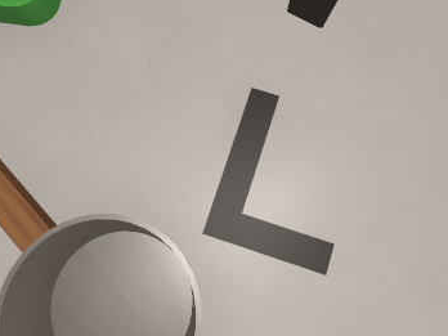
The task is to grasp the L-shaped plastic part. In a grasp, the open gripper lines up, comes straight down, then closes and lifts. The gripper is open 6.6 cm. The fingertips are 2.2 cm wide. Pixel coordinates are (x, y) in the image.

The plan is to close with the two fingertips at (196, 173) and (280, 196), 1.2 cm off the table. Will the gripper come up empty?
No.
